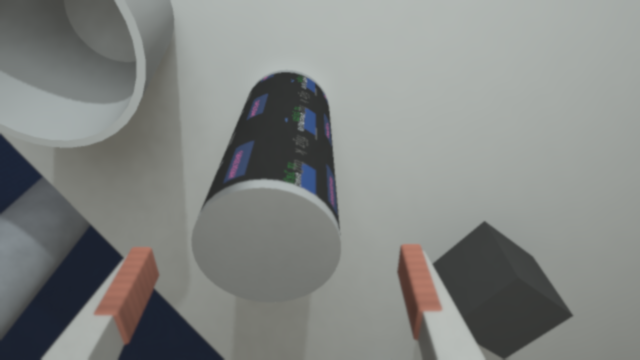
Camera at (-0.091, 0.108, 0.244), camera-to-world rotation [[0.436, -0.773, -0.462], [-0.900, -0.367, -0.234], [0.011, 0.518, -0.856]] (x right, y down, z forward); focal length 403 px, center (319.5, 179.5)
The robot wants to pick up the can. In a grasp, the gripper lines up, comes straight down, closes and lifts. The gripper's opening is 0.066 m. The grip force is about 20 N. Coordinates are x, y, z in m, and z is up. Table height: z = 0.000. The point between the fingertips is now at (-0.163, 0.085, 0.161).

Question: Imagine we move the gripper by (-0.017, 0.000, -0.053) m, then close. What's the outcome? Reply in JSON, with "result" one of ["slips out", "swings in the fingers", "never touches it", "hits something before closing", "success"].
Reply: {"result": "success"}

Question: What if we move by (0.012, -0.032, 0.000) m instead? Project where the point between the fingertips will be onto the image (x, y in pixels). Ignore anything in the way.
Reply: (402, 266)

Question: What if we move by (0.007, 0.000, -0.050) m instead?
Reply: (295, 154)
